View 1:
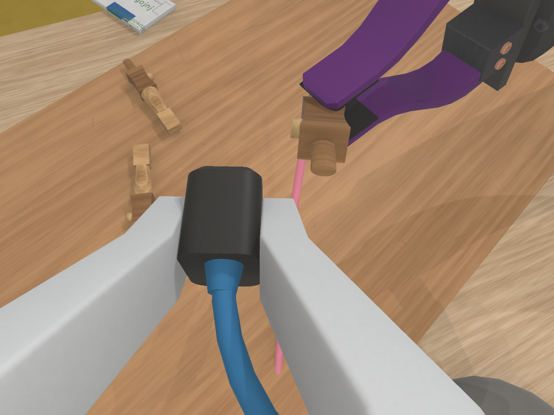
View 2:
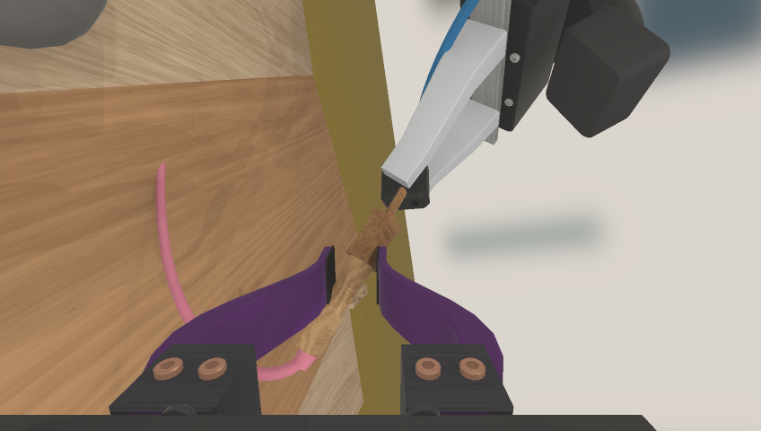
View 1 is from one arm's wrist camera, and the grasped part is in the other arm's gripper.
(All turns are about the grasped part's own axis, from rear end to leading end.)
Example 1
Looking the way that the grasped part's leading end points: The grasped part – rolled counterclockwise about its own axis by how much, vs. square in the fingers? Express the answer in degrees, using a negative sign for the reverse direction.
15

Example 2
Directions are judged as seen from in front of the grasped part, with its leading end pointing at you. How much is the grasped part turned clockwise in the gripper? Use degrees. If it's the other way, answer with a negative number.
15

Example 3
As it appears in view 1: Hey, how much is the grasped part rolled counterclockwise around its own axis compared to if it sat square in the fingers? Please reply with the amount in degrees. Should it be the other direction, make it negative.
-15
